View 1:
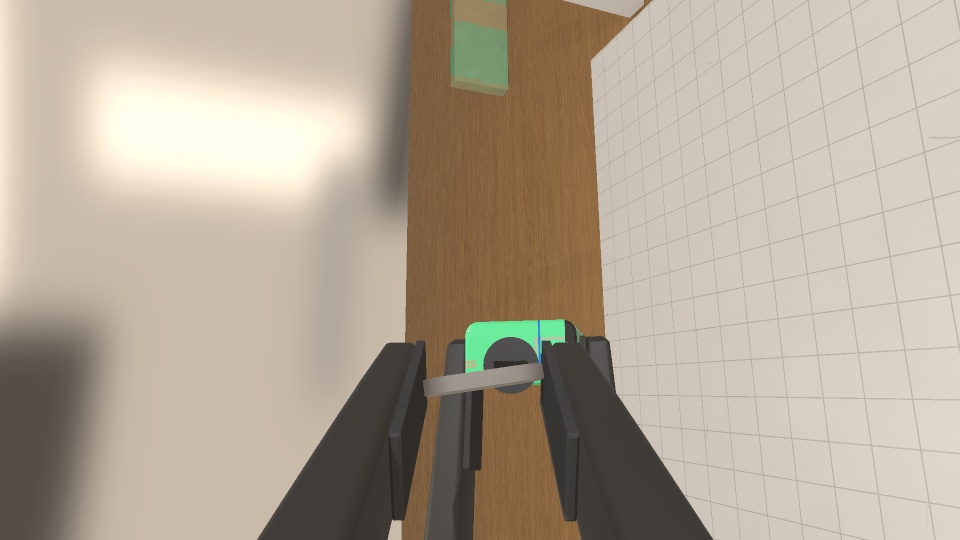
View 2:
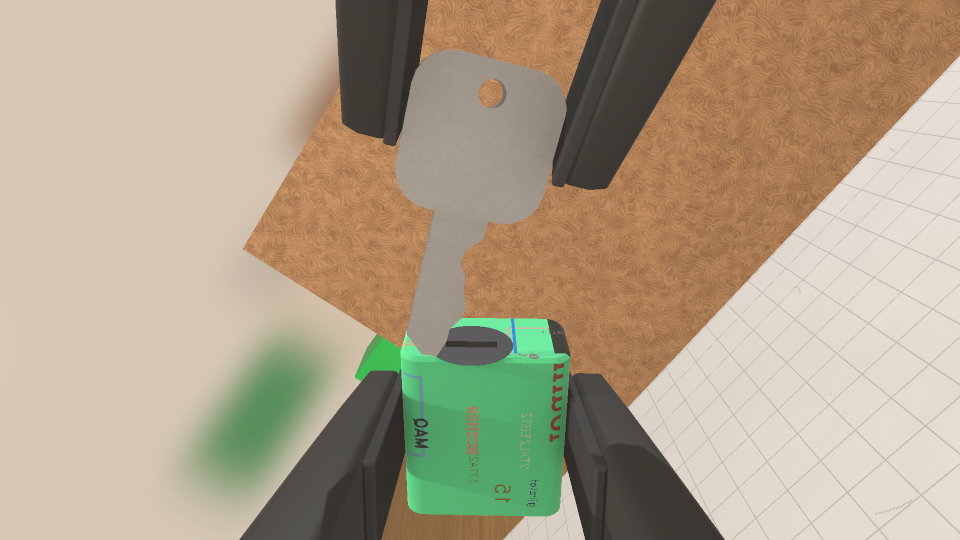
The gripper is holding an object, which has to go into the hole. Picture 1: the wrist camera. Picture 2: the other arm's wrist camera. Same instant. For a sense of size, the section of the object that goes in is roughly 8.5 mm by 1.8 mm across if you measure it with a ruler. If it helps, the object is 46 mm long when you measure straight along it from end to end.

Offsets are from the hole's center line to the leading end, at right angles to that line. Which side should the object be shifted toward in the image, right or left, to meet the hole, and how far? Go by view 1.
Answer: Right, 6.9 mm
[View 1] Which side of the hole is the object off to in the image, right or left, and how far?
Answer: Left, 6.9 mm
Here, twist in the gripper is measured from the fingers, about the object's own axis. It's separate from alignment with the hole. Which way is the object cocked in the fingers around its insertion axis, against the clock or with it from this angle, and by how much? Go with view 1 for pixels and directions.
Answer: Against the clock, 8°
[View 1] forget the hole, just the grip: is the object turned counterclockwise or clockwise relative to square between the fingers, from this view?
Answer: counterclockwise
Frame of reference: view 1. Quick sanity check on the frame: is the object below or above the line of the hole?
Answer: Below
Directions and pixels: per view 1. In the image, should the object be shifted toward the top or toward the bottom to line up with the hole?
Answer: Toward the top
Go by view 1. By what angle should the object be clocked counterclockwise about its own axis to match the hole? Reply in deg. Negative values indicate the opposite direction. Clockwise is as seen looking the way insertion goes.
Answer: -8
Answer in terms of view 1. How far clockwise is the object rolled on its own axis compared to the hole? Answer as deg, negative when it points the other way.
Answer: -8
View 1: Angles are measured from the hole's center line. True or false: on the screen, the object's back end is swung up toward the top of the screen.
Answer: True
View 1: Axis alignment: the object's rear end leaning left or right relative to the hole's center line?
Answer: right
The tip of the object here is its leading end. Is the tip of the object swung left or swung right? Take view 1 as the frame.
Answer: It's swung left.
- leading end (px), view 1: [483, 385]
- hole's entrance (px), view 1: [510, 365]
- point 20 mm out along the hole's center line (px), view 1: [493, 363]
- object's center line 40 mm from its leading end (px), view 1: [483, 379]
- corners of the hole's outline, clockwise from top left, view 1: [493, 361], [527, 360], [527, 369], [493, 369]
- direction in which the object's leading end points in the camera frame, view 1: [0.02, 0.23, 0.97]
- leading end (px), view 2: [428, 352]
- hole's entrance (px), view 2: [471, 344]
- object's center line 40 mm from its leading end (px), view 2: [487, 107]
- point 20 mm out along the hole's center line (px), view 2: [471, 234]
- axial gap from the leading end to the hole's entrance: 1.1 mm
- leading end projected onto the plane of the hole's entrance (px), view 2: [428, 358]
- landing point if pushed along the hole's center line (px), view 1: [484, 385]
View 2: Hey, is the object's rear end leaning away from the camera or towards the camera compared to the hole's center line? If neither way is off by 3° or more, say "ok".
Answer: ok
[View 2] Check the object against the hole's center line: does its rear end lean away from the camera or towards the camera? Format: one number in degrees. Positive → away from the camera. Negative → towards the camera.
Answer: 1
